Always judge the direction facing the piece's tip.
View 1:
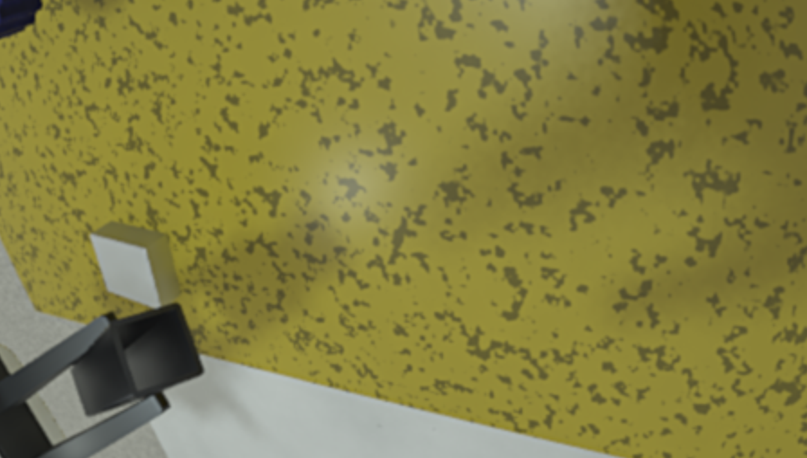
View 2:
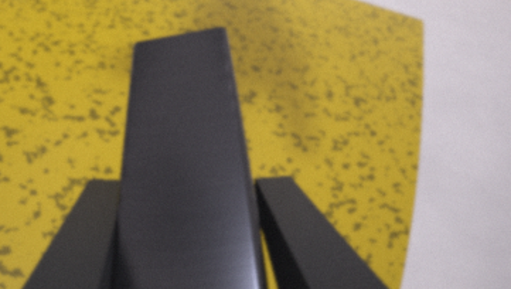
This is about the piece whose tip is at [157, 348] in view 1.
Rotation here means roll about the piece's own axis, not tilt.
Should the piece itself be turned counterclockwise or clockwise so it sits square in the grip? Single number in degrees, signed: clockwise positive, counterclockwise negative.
-13
